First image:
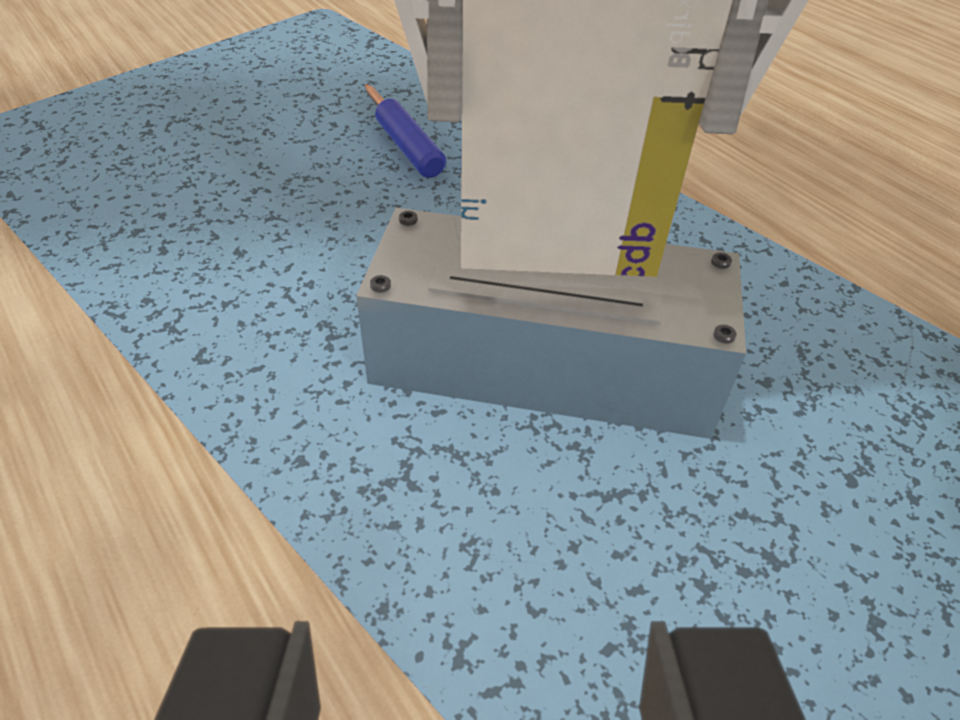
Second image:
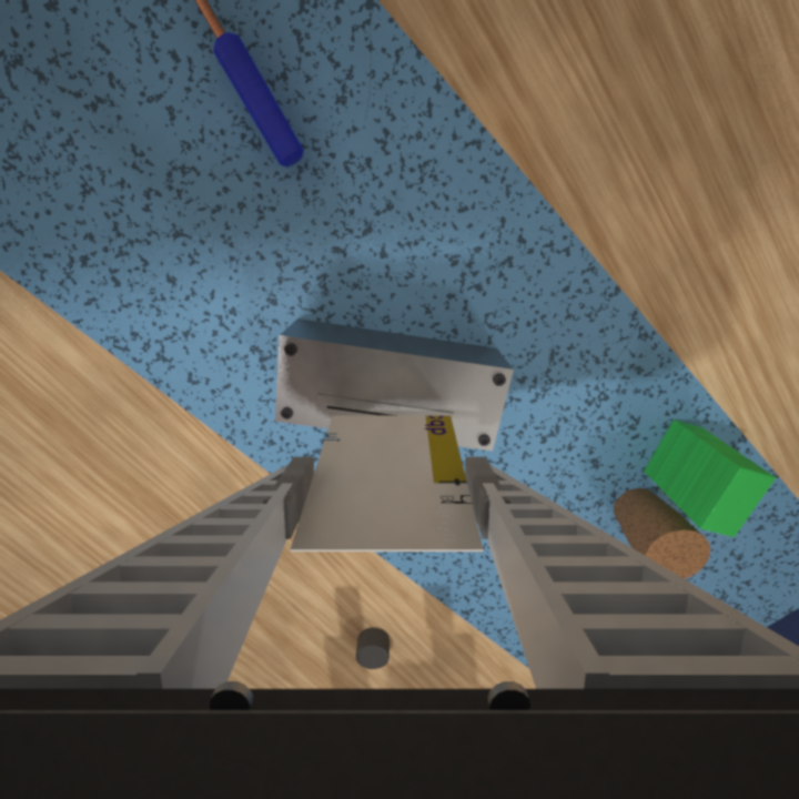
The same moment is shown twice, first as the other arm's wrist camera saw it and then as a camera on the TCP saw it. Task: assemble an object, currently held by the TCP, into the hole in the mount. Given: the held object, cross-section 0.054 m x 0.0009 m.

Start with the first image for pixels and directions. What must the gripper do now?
Tilt the object's tail end 2° away from the viewer, pivoting on its tip. Turn it 9° clockwise, as seen from its tail end. Move the object 3.1 mm to the left and 2.2 mm toward the viewer. Then guide it straight in.
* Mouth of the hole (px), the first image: (545, 291)
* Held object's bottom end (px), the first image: (558, 272)
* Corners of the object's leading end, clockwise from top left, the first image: (466, 266), (651, 275), (651, 277), (465, 268)
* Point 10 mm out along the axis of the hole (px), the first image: (548, 263)
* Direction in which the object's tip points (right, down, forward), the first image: [-0.03, 0.66, 0.75]
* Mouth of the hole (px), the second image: (384, 415)
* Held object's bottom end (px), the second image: (391, 416)
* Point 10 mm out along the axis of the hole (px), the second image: (384, 424)
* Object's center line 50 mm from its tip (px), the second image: (389, 478)
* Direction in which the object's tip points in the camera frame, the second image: [0.00, -0.40, 0.92]
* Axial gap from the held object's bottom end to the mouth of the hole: 5.6 mm
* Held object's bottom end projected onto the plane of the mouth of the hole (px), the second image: (391, 411)
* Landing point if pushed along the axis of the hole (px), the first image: (556, 287)

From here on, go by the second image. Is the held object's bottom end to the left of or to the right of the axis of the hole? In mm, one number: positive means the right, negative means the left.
3.2

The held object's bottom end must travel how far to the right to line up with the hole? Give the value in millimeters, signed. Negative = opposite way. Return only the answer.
-3.2

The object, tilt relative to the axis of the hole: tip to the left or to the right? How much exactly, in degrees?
0°

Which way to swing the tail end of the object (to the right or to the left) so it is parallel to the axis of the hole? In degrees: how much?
0°
